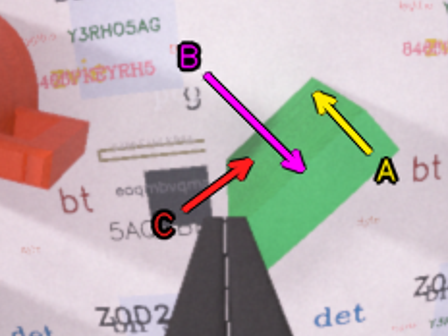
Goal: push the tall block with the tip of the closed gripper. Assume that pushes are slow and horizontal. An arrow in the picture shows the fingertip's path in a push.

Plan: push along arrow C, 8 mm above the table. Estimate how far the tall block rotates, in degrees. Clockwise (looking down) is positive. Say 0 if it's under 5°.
0
